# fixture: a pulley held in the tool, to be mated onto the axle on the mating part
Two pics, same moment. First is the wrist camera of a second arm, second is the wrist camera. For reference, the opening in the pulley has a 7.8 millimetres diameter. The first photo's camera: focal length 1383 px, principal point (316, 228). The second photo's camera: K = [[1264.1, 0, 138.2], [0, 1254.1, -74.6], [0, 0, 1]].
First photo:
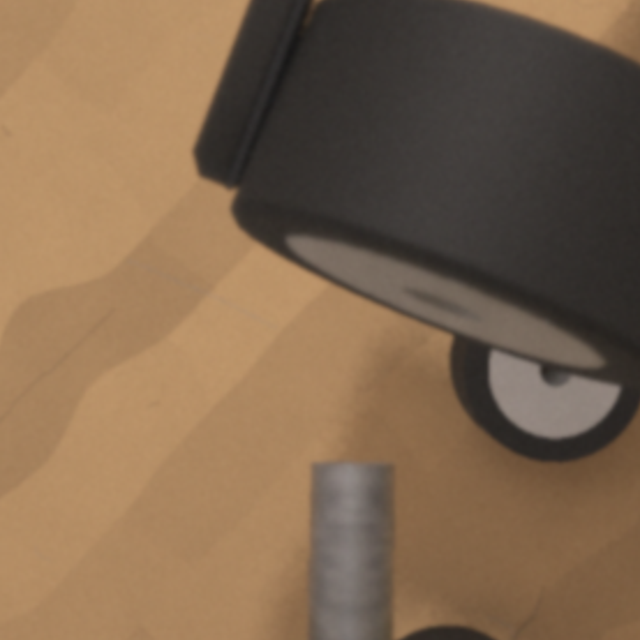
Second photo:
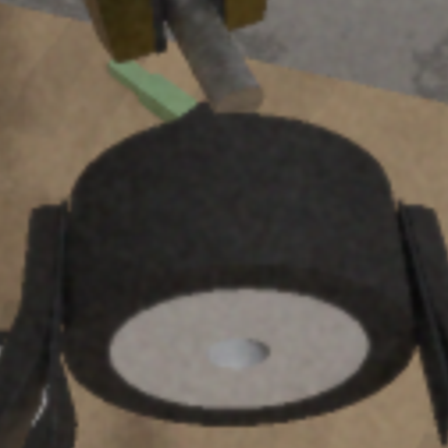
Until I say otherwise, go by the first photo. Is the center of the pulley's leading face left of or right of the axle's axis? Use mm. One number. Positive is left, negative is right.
-8
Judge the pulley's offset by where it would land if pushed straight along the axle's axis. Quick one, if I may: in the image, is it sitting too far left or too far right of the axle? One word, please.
right
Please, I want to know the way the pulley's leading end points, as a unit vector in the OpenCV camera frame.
[-0.37, 0.92, -0.15]
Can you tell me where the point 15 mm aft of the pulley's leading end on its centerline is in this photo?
(501, 153)
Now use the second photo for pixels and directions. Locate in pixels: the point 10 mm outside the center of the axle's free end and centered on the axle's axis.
(270, 159)
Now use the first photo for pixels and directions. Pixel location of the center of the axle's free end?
(353, 463)
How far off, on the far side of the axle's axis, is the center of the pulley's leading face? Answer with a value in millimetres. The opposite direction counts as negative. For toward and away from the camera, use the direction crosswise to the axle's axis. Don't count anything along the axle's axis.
1
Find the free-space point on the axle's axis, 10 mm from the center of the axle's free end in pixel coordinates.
(354, 349)
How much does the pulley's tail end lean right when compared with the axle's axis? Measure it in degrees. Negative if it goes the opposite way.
20.8
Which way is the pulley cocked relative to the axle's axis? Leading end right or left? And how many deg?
20.8° left
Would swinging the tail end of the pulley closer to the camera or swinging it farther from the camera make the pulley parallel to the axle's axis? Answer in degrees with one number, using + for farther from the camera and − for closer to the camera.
-3.1
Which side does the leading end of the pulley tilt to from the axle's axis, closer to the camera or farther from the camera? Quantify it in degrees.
3.1° closer
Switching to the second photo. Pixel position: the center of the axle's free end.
(240, 105)
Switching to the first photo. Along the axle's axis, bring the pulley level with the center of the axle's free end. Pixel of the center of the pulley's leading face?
(441, 464)
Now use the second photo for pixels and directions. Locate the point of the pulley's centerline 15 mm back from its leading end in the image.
(235, 309)
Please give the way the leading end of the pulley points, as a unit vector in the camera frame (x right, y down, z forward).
[0.00, -0.71, 0.70]
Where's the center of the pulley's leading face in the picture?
(229, 204)
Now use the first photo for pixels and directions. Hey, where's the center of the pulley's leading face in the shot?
(442, 304)
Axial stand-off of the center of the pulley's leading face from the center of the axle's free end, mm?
14 mm
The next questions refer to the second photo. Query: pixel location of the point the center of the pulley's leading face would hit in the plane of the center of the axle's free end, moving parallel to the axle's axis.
(187, 123)
